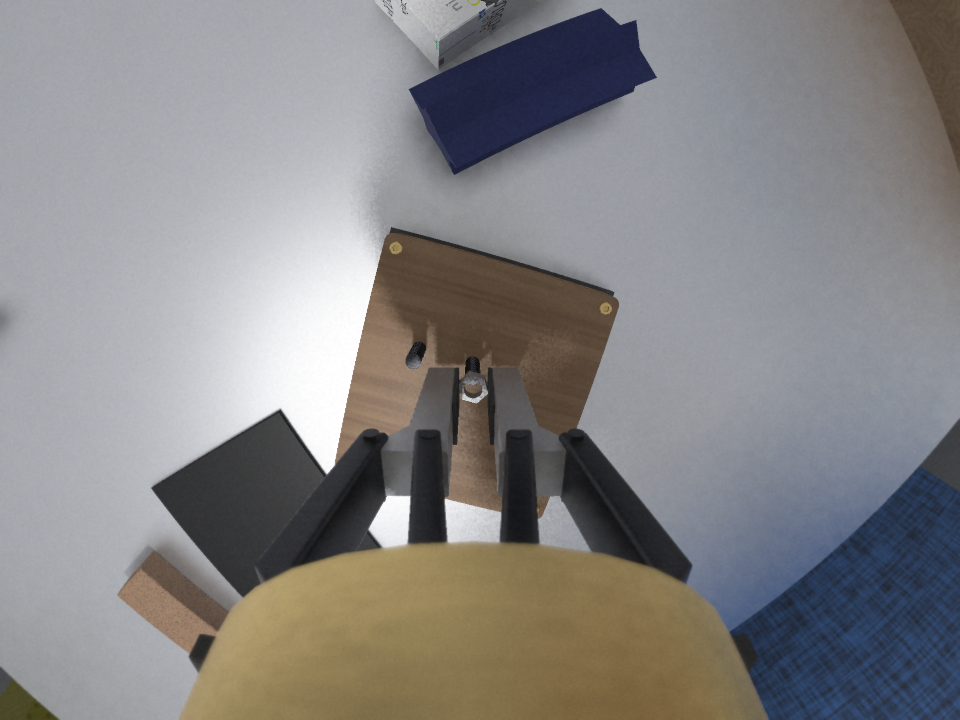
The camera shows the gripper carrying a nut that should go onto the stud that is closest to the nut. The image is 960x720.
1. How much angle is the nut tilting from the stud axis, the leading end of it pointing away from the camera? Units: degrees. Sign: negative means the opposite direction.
-2

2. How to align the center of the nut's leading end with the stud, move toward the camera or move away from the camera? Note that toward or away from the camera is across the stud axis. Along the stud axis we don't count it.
Toward

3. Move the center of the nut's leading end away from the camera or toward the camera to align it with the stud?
Toward

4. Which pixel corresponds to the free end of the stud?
[472, 377]

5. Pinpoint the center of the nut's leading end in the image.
[473, 384]

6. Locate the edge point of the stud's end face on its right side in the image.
[480, 377]

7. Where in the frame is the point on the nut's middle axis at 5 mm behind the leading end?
[473, 389]

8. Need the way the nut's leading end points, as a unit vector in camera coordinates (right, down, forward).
[0.04, -0.29, 0.96]

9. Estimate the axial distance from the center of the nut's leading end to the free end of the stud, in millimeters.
0.4

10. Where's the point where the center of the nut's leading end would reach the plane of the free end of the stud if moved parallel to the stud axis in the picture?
[473, 384]

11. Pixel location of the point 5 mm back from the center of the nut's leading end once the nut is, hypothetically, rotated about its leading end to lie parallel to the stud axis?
[473, 388]

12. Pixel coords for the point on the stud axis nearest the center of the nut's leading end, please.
[472, 378]
